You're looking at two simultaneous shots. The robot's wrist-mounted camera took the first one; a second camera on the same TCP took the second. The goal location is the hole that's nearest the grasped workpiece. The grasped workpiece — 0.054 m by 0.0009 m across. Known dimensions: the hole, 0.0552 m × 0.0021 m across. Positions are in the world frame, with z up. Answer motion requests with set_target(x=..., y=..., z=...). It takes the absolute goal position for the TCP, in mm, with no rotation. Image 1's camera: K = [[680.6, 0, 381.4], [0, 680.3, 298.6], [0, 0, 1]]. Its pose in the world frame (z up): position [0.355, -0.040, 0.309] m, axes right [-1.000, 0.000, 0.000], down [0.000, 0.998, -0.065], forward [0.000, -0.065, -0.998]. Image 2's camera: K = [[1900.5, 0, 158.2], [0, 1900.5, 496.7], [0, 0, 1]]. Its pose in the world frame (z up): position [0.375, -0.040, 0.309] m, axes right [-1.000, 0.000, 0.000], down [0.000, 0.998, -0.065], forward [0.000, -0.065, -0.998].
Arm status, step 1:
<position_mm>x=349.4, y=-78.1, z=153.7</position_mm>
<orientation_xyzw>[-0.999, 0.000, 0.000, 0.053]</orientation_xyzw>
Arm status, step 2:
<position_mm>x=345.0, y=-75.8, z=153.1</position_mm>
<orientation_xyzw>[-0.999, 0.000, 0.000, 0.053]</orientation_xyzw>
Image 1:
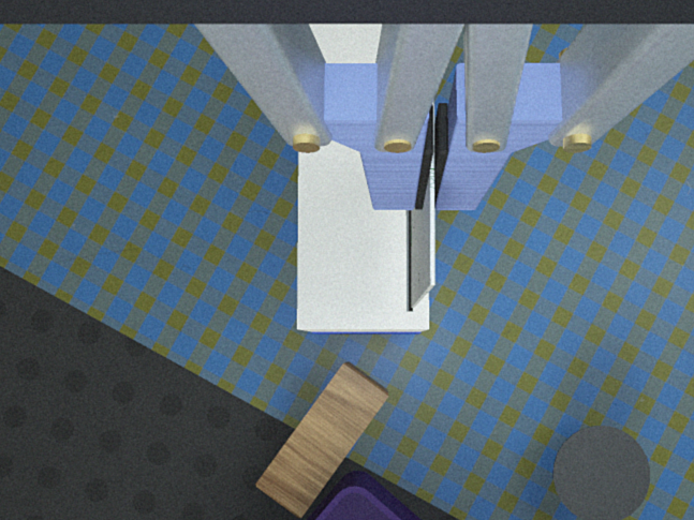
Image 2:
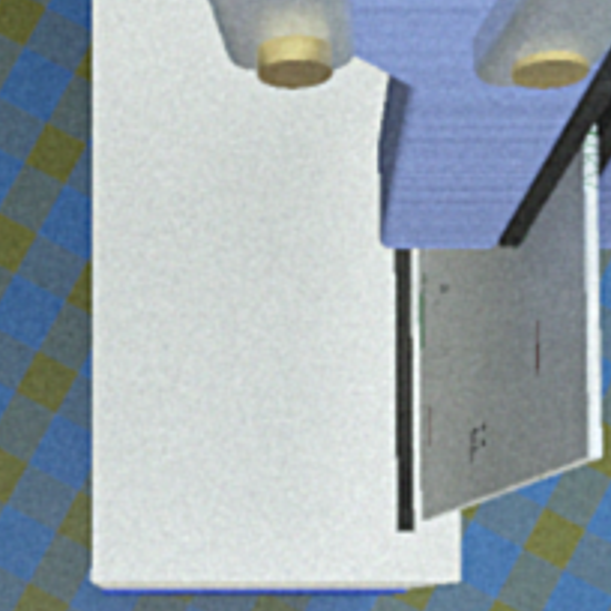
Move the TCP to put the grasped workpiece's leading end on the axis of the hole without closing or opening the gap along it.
set_target(x=345.6, y=-75.8, z=153.1)
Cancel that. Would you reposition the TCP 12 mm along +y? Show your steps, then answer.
Now at x=345.0, y=-75.8, z=153.1
Move by x=0.0, y=12.0, z=0.0
x: 345.0 + 0.0 = 345.0
y: -75.8 + 12.0 = -63.8
z: 153.1 + 0.0 = 153.1
Answer: set_target(x=345.0, y=-63.8, z=153.1)
